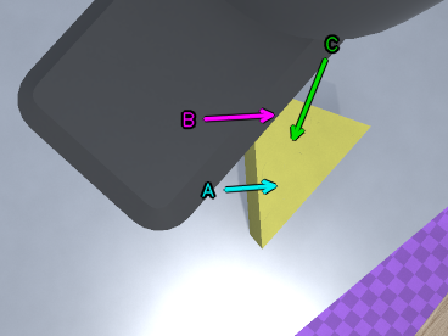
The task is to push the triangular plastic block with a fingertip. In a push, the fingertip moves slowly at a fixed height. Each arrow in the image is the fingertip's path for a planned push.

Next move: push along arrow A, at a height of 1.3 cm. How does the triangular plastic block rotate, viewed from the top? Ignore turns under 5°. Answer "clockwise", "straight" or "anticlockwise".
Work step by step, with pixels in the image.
The push goes from [226, 189] to [273, 185].
In the image, it goes mostly right.
The center of mass is at [285, 152].
The push's line passes below the center of mass.
Pushing right, below the center of mass, turns it counterclockwise.
Answer: anticlockwise
